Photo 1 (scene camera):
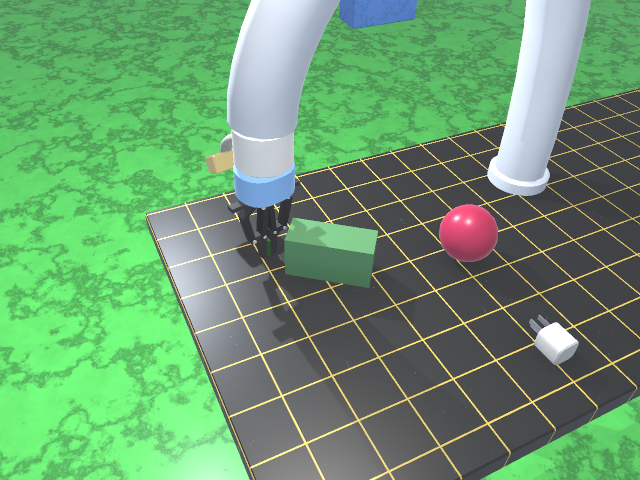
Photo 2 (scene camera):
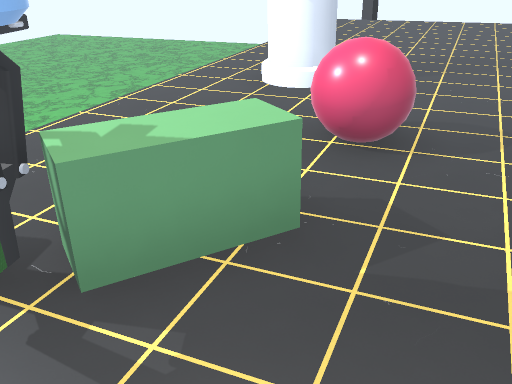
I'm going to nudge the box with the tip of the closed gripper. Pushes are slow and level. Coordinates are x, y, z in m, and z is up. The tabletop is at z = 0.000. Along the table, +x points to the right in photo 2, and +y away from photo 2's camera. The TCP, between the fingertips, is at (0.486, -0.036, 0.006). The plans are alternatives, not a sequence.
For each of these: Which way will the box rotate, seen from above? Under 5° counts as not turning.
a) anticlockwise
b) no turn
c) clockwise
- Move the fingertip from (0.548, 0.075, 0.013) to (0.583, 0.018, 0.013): c
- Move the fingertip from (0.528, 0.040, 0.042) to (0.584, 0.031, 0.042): c
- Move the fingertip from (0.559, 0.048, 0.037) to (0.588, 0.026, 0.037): c
